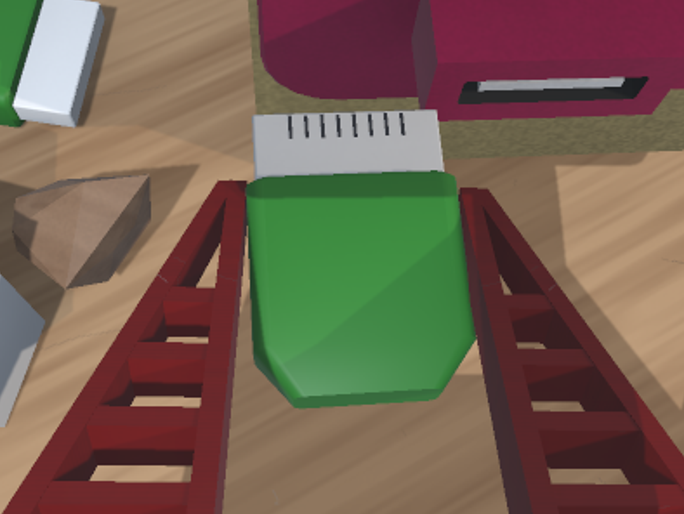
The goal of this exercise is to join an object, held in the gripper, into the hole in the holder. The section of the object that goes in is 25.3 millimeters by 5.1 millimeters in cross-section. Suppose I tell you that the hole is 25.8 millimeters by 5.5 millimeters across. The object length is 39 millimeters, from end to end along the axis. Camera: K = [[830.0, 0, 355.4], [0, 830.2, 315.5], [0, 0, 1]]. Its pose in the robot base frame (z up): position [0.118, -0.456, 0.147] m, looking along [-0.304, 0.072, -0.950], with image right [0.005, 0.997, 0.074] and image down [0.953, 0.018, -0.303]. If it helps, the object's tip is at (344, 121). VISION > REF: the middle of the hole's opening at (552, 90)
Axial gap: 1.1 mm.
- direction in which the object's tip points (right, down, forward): [-0.08, -0.95, 0.31]
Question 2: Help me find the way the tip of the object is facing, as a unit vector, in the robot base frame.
[-1.00, -0.07, -0.01]
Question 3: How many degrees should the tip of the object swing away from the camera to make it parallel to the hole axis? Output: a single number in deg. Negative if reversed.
-1
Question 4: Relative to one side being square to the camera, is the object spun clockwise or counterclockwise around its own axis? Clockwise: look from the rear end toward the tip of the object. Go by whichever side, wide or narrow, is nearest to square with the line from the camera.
clockwise
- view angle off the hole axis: 60 degrees
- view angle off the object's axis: 59 degrees
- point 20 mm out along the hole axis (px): (575, 224)
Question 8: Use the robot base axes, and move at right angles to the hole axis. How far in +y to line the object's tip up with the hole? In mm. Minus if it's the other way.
28.5
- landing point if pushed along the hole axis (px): (343, 114)
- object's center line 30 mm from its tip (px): (361, 326)
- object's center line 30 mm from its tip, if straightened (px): (362, 327)
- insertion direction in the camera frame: [-0.08, -0.95, 0.30]
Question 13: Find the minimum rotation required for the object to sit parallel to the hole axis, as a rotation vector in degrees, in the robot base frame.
[0, 1, 0]
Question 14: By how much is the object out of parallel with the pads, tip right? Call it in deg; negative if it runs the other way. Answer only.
-4
